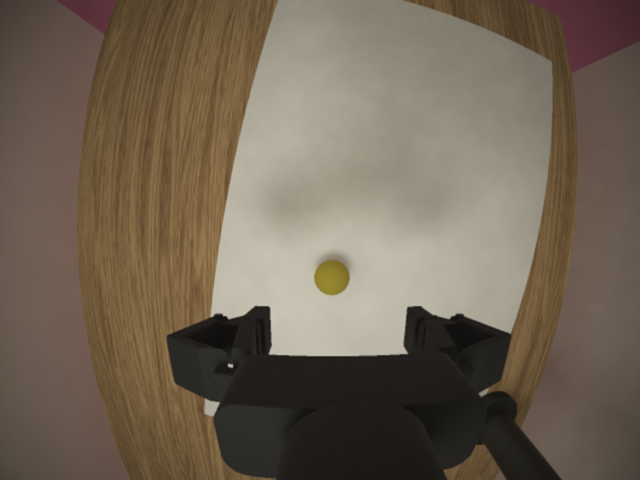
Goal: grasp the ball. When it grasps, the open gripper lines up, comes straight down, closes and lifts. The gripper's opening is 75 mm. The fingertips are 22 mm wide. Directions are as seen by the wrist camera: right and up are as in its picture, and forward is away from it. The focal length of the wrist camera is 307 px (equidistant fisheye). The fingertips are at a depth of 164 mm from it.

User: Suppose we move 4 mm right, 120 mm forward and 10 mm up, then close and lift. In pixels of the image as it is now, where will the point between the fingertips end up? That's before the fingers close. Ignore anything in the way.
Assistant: (335, 281)

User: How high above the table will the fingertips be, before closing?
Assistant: 44 mm

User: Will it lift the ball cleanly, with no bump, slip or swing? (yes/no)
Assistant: no

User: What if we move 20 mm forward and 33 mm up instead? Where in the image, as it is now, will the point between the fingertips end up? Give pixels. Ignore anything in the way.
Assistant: (337, 266)

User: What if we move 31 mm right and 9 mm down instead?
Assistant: (392, 342)

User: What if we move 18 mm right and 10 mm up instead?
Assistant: (371, 309)

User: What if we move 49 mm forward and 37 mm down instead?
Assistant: (334, 357)
